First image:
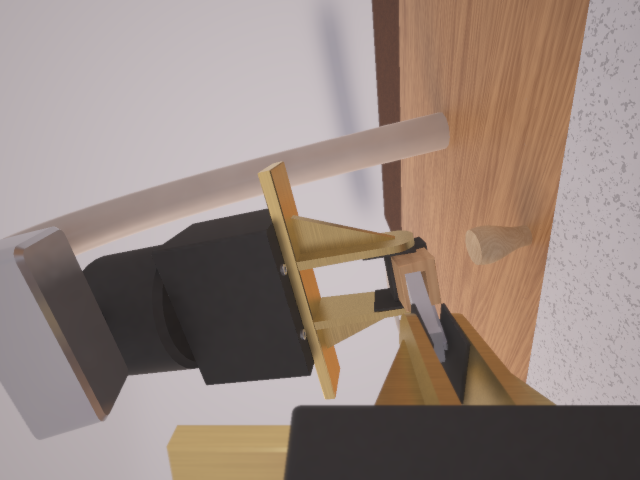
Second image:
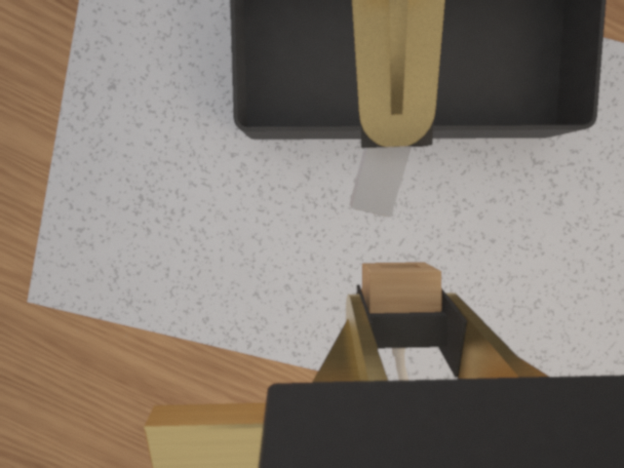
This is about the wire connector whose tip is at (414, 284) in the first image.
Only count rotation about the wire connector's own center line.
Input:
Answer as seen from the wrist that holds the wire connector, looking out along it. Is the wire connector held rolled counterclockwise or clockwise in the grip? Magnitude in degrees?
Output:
13.9 degrees counterclockwise
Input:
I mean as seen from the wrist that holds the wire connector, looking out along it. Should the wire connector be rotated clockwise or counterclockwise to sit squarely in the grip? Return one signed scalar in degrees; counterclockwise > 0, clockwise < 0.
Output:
-13.9
